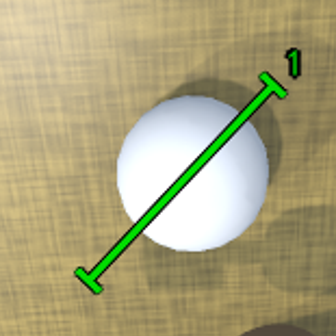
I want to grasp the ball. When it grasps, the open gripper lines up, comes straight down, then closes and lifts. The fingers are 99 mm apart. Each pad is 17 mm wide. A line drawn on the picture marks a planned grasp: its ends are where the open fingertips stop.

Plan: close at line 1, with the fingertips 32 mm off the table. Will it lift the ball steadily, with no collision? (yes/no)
yes
